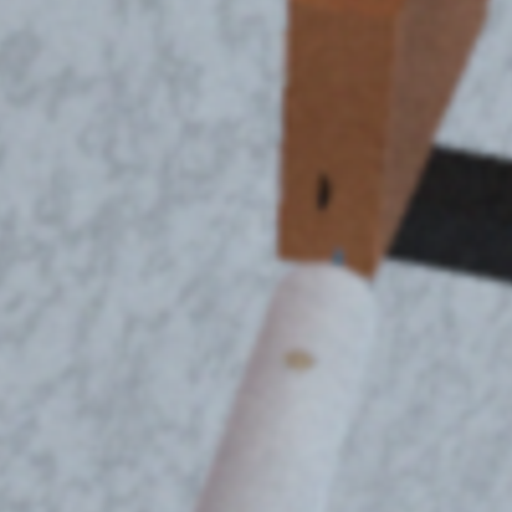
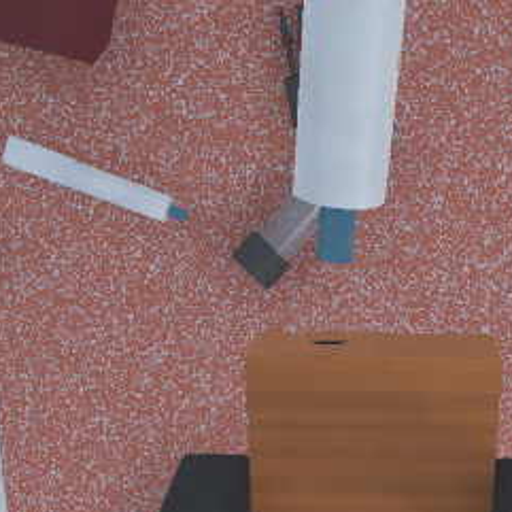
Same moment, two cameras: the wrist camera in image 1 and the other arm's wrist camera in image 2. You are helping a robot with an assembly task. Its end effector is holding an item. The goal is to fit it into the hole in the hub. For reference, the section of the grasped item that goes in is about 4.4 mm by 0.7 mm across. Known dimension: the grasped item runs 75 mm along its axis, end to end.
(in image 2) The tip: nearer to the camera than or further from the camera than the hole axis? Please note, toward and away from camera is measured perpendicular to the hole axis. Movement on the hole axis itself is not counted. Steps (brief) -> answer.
Image 2: tip at (333, 261), hole at (328, 342)
Image 1: tip at (338, 264), hole at (324, 192)
Let g be the gap along the axis, d the offset away from image 2's camera, and s the offset to the right in image 2
s ≈ 0.7 mm
In image 2 it looks 9.5 mm out along the axis: 0.96 g + 0.29 d = 9.5
In image 1 it looks 4.2 mm across the axis (right is positive): -0.94 d - 0.34 s = 4.2
Solving: g = 11.3 mm, d = -4.7 mm
So: Nearer
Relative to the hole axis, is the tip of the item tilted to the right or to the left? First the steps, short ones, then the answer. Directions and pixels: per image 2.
Tip at (333, 261)
20 mm back along its center line: (348, 81)
If it were straight, that would be at (332, 78)
The difference has a component of 15.7 px to the right
At about 9.16 px/mm, that's 15.7 / 9.16 = 1.7 mm
Its rear end leans asin(1.7 / 20) = 5° that way, so its tip points to the left
So: Left
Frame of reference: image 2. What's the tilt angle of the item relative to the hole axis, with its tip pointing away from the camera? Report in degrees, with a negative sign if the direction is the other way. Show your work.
If it were straight, the item would be seen about 78° from end-on
It's seen about 72° from end-on
Its rear end leans 78 - 72 = 6° nearer to the camera, so its tip points further from the camera
So: 6
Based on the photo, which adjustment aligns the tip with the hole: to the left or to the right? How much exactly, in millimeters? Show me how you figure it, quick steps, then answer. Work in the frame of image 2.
Tip at (333, 261), hole at (328, 342)
Gap along the axis ≈ 11.4 mm
Pushed straight in, it lands at (334, 353)
Its miss has a component of 5.8 px to the right
Scale that way ≈ 7.84 px/mm
Offset = 5.8 / 7.84 = 0.7 mm
So: 0.7 mm left
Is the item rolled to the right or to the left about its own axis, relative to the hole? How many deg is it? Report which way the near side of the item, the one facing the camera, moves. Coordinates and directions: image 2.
Hard to tell from this view: probably between 7° left and 21° right. A closer look or another angle would help.
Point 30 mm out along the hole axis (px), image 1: (230, 385)
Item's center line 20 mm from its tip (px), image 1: (297, 389)
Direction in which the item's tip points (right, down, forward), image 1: [0.27, -0.58, 0.77]
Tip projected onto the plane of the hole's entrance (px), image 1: (370, 195)
